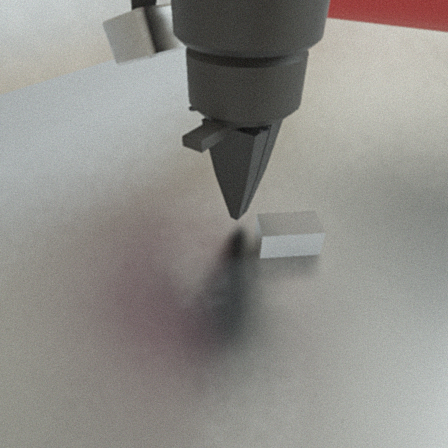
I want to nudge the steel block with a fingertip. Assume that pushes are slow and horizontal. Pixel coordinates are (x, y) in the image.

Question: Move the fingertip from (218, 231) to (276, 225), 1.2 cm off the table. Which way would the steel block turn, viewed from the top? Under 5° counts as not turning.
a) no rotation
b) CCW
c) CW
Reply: c
